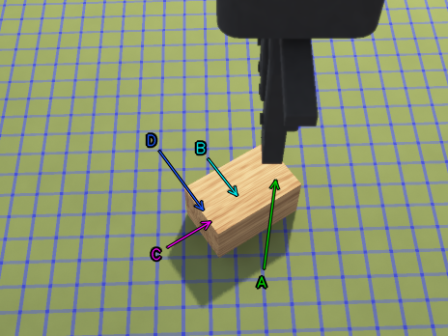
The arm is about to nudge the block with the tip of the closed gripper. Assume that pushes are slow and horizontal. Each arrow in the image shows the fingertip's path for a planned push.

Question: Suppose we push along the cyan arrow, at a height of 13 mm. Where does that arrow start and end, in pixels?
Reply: From [208, 159] to [236, 195]

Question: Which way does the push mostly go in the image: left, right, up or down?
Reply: down

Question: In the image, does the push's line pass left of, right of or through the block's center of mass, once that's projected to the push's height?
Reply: Through it

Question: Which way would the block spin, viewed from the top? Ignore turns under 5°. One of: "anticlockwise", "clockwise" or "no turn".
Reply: no turn
